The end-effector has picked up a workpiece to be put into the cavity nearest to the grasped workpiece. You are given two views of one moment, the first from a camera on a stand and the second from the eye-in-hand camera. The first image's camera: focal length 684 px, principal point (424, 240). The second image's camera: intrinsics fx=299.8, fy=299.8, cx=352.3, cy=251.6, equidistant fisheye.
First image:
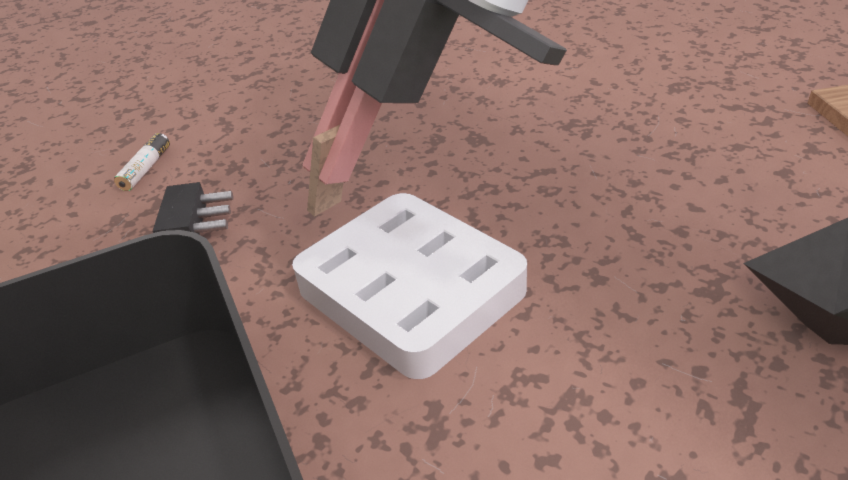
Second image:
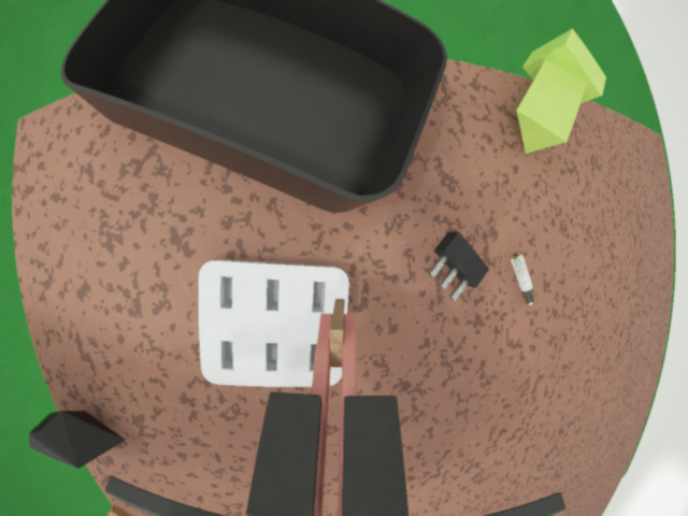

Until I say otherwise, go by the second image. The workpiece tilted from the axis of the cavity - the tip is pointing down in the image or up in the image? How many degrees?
up, 6°
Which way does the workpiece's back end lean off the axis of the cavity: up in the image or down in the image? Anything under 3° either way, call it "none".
down
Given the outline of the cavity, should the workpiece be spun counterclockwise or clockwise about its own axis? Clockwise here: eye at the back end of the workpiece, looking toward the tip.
clockwise
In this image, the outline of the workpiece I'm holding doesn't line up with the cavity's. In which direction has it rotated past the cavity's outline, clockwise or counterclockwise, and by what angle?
Counterclockwise, 4°.
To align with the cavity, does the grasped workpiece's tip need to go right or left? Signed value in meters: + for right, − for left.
-0.006
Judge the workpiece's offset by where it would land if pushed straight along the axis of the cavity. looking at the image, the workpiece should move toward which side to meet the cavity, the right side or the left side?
the left side
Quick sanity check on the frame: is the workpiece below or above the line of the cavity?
Below
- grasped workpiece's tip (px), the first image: (324, 206)
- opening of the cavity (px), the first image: (337, 259)
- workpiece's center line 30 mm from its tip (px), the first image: (330, 149)
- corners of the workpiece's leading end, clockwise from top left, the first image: (306, 210), (333, 196), (340, 201), (314, 217)
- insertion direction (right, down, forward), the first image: [0.08, 0.77, 0.64]
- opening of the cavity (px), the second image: (319, 297)
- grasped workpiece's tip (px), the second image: (339, 313)
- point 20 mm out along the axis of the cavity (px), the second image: (325, 304)
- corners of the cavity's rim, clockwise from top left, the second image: (313, 281), (326, 281), (324, 312), (312, 312)
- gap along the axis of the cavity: 0.024 m
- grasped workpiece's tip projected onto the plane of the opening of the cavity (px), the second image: (330, 303)
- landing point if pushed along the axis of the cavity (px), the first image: (333, 250)
